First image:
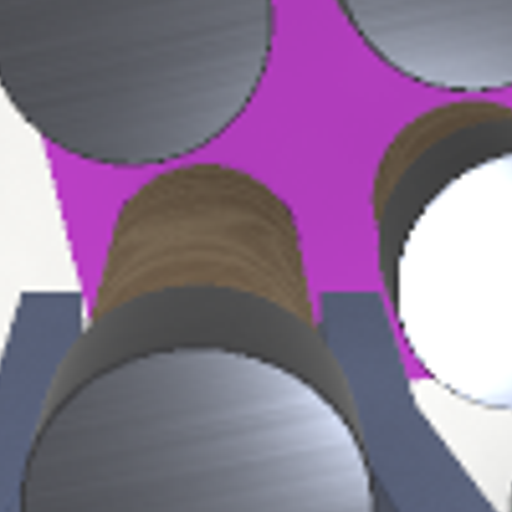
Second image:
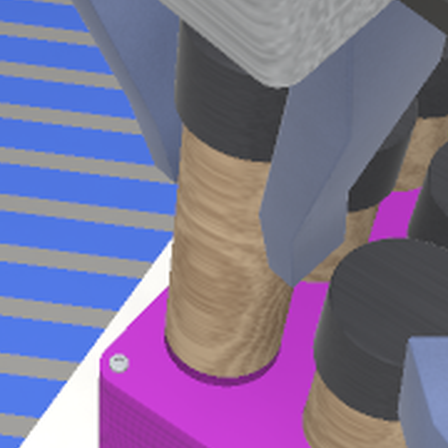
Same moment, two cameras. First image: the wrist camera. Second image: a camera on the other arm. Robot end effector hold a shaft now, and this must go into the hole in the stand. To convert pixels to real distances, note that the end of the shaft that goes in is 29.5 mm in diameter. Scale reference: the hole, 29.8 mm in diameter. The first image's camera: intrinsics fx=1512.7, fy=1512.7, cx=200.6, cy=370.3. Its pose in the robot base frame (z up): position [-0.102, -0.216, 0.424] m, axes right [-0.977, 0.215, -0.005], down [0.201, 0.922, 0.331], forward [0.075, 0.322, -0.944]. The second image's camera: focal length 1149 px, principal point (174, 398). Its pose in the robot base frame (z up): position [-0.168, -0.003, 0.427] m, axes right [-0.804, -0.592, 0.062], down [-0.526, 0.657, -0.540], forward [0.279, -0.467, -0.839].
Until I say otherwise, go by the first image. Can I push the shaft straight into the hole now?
Yes. It's lined up and straight, so push it straight in.
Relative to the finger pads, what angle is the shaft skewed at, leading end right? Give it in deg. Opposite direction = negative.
1
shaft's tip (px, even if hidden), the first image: (204, 254)
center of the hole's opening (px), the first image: (205, 251)
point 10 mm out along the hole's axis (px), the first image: (205, 268)
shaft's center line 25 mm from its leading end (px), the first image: (203, 299)
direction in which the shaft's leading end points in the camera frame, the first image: [0.01, -0.33, 0.94]
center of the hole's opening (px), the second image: (222, 337)
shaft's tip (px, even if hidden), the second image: (223, 333)
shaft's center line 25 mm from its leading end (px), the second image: (233, 269)
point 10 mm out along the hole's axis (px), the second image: (226, 313)
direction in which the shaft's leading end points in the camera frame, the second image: [-0.06, 0.54, 0.84]
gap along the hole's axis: 2 mm
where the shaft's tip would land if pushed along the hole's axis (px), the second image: (222, 337)
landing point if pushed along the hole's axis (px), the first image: (204, 251)
